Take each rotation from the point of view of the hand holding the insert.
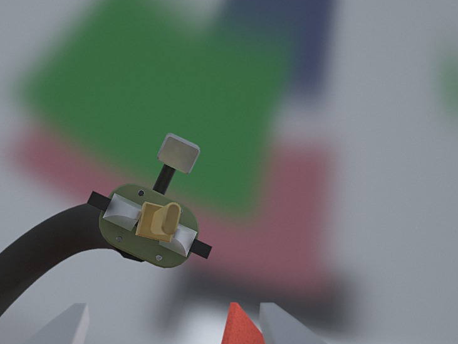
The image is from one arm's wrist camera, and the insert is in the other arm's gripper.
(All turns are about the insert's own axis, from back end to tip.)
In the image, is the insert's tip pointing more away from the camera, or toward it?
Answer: Toward
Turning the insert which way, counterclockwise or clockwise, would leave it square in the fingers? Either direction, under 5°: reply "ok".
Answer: Counterclockwise
